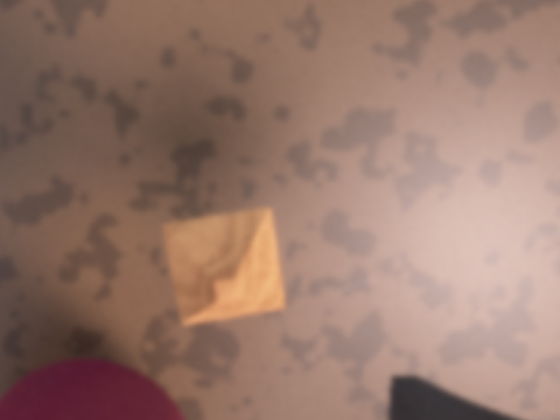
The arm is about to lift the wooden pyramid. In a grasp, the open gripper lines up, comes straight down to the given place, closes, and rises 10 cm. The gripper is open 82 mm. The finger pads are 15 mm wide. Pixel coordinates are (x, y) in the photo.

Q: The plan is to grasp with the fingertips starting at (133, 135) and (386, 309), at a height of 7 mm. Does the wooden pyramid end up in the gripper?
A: No.
